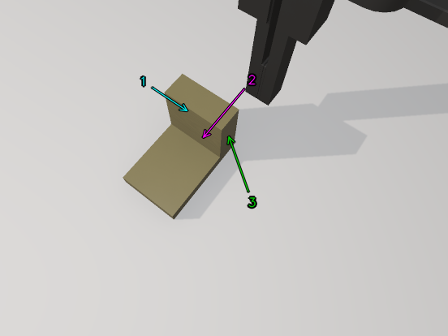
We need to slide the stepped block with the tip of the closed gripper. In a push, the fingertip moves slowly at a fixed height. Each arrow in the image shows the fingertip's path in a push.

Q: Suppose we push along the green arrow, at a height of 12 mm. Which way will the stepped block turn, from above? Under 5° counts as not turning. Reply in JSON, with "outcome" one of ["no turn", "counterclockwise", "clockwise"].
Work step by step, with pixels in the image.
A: The push goes from (248, 191) to (228, 136).
In the image, it goes mostly up.
The center of mass is at (191, 138). Projected to the push's height, it's at (192, 142).
The push's line passes right of the center of mass.
Pushing up, right of the center of mass, turns it counterclockwise.
Answer: {"outcome": "counterclockwise"}
